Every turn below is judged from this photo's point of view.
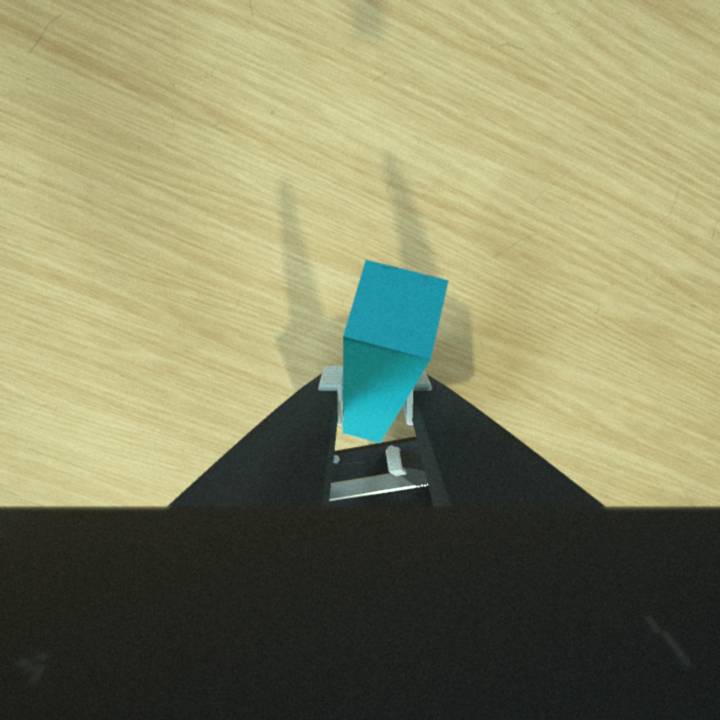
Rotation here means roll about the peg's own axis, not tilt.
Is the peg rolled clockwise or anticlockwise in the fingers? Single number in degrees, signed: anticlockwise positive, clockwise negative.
-14.8
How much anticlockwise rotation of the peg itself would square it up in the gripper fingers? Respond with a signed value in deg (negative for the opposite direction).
14.8
